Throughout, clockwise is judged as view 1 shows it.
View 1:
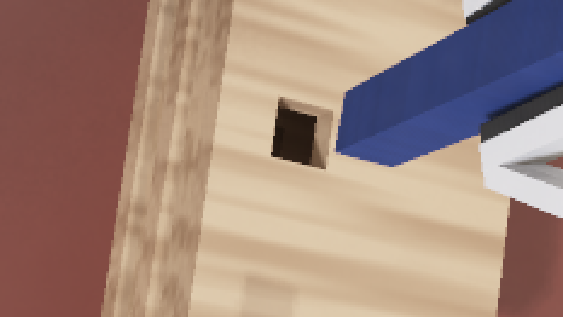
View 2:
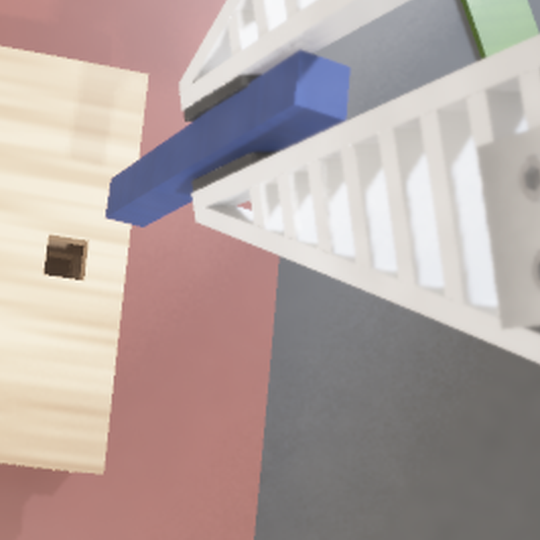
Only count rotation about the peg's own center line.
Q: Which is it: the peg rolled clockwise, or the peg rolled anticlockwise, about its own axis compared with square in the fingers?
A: Clockwise
